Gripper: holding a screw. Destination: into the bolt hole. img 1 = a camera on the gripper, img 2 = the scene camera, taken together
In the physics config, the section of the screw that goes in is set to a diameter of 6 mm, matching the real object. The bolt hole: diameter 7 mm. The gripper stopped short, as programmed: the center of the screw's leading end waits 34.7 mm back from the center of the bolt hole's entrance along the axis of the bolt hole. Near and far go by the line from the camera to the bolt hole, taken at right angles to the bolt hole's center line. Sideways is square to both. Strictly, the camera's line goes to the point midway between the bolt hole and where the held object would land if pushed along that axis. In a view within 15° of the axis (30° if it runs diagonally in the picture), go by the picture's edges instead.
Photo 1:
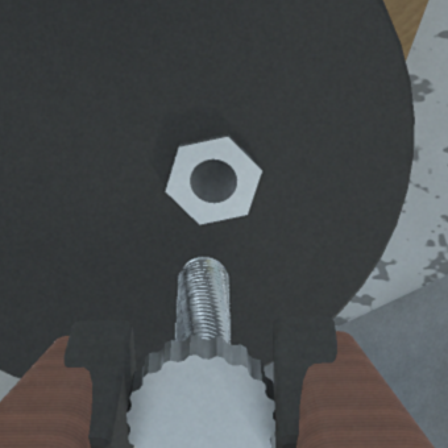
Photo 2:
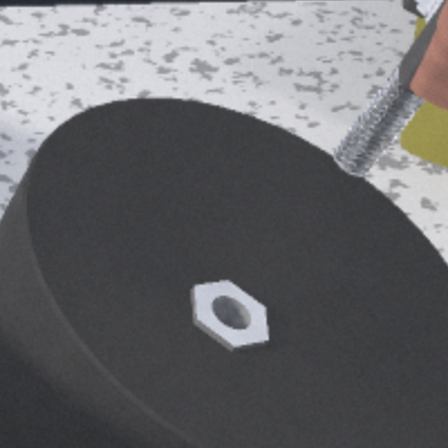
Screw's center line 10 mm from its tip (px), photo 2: (387, 114)
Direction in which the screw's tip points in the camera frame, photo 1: [0.01, -0.37, 0.93]
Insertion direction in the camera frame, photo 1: [0.04, -0.39, 0.92]
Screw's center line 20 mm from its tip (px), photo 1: (202, 360)
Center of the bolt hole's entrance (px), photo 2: (231, 312)
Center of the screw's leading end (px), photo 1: (203, 278)
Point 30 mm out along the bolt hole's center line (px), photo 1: (206, 272)
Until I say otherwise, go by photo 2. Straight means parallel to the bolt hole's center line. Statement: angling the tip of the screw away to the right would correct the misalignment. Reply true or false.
true
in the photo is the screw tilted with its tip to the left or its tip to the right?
left
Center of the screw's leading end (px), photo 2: (350, 162)
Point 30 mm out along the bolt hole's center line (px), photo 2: (324, 180)
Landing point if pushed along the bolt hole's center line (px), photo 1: (212, 170)
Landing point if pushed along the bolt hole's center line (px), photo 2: (240, 316)
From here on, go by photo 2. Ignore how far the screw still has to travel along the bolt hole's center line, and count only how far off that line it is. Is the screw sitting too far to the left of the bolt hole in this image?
No
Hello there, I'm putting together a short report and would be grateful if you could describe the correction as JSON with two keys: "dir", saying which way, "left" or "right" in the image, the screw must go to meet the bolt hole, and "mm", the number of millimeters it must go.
{"dir": "left", "mm": 1.5}
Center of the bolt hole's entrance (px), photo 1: (213, 181)
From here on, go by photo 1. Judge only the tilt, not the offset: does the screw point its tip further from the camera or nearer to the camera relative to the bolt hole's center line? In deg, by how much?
2° further
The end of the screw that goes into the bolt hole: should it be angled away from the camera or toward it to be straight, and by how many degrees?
Toward the camera, 2°
